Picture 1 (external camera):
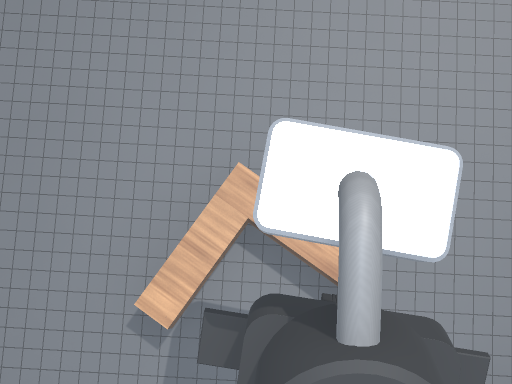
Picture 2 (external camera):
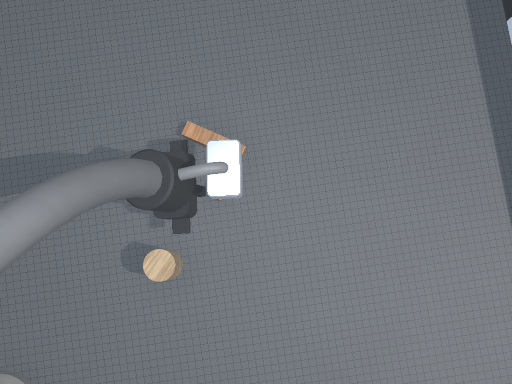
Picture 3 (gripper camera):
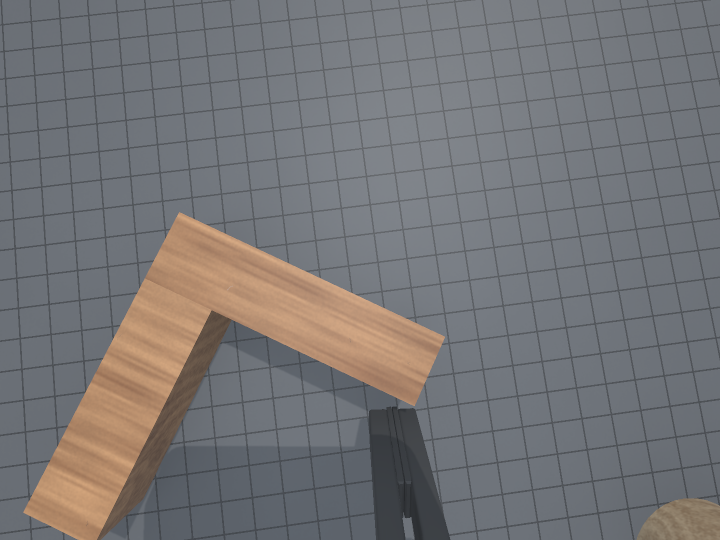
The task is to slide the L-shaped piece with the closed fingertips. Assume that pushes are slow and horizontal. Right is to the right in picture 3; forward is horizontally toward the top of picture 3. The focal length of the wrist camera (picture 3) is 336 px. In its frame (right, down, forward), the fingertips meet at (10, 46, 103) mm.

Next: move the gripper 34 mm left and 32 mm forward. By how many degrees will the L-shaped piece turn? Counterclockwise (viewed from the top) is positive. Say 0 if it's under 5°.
15

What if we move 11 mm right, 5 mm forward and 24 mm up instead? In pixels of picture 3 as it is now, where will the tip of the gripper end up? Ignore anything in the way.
(449, 437)
